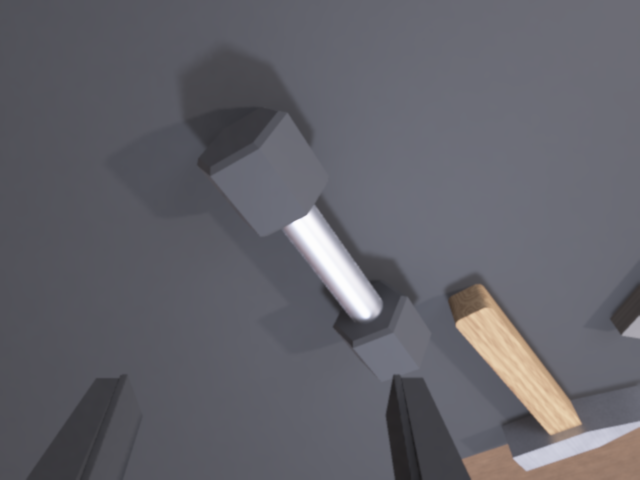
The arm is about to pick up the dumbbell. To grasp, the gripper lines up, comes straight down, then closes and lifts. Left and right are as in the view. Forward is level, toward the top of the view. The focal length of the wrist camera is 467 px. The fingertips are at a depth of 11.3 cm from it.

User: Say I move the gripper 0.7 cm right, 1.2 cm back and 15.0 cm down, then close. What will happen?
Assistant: A finger hits the dumbbell on the way in.

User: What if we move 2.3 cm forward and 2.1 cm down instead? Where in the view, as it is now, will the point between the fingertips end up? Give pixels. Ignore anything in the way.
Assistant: [263, 266]

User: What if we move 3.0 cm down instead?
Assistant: [271, 305]

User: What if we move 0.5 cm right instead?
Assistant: [283, 394]

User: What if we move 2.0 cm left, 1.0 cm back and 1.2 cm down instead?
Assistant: [197, 381]

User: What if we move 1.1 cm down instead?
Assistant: [266, 357]

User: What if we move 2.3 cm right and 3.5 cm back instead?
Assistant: [350, 466]

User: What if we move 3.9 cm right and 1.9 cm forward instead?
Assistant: [437, 339]
